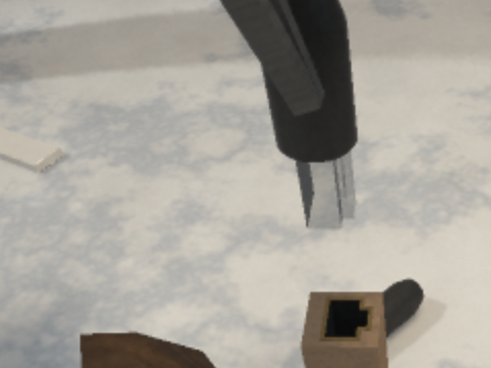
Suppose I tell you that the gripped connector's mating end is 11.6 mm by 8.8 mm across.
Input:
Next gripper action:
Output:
It's lined up and straight, so push it straight in.

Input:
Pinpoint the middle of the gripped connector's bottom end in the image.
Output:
[327, 211]

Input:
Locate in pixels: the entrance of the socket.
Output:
[342, 318]

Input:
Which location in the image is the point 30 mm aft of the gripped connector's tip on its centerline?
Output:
[305, 58]

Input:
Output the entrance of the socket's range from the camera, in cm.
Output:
17.0 cm

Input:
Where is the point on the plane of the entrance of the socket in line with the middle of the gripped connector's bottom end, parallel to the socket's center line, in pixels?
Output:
[342, 318]
